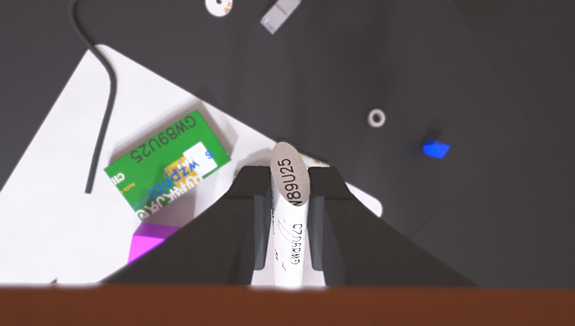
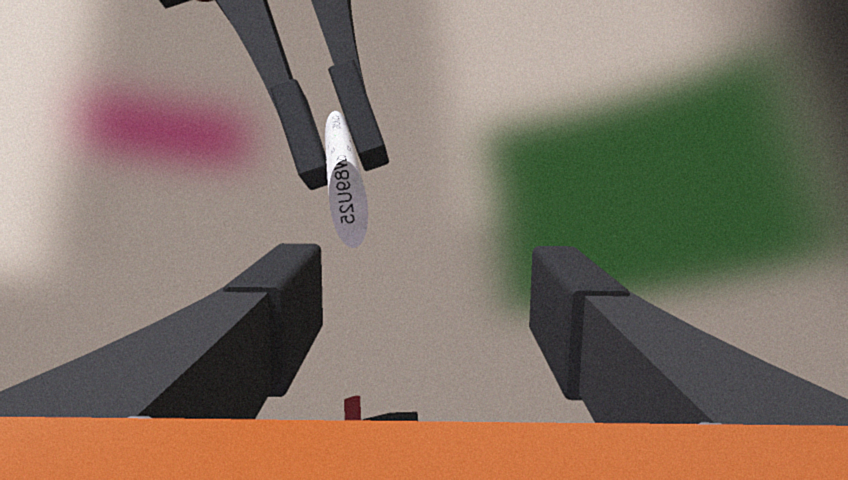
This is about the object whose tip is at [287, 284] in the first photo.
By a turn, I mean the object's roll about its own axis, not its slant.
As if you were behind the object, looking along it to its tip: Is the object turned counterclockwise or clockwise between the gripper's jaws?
Counterclockwise
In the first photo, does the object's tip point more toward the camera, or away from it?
Away
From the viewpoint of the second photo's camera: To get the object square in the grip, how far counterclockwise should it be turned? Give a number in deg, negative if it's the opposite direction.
13
